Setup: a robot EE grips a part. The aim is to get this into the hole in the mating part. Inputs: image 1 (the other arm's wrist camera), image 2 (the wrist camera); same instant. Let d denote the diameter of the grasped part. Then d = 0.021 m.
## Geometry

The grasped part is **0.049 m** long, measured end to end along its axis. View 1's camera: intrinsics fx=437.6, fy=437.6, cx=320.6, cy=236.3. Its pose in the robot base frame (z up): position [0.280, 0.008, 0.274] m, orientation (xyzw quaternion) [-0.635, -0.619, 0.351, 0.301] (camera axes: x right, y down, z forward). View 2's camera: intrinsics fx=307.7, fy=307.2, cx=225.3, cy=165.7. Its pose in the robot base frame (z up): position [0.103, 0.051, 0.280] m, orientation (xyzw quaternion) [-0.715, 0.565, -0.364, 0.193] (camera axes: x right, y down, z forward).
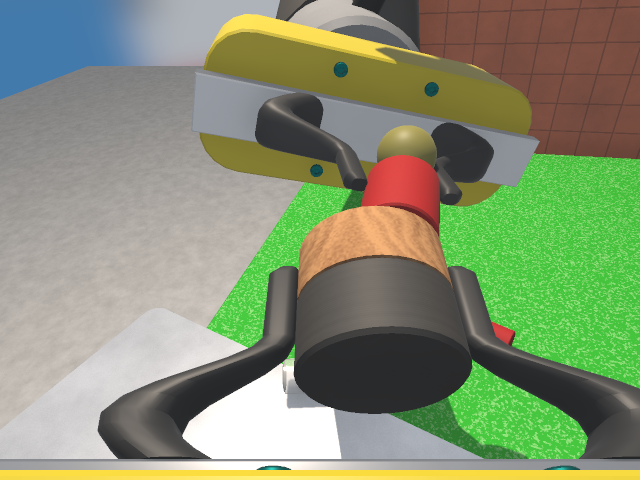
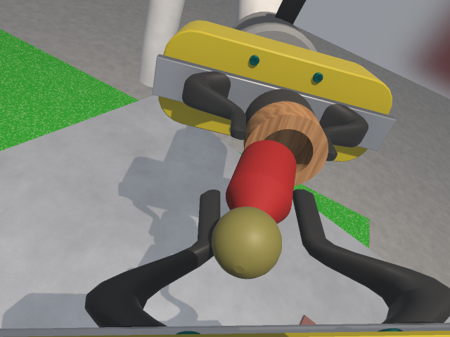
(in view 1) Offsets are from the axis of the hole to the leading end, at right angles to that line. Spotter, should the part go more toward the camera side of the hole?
Yes
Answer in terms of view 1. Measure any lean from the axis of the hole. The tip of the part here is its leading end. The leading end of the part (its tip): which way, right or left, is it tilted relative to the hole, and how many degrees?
Left, 11°
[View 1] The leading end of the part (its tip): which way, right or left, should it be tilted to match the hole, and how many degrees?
Right, 11°
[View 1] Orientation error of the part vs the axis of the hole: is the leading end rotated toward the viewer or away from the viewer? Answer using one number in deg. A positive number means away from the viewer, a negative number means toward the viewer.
-6
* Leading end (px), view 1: [396, 237]
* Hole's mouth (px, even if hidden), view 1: [369, 258]
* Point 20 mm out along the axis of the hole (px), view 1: [363, 202]
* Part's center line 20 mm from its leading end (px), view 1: [402, 191]
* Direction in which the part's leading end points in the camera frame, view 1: [-0.21, 0.65, -0.73]
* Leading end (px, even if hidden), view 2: [267, 164]
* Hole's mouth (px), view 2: [285, 153]
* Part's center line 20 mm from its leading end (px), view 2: [258, 196]
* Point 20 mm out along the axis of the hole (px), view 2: [292, 182]
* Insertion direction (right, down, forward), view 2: [0.04, -0.53, 0.84]
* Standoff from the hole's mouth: 9 mm
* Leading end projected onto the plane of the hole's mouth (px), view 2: [266, 152]
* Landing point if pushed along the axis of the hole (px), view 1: [400, 263]
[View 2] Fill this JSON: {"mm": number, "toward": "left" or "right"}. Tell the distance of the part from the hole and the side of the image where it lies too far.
{"mm": 7, "toward": "left"}
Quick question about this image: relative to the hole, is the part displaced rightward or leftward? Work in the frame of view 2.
It's displaced leftward.
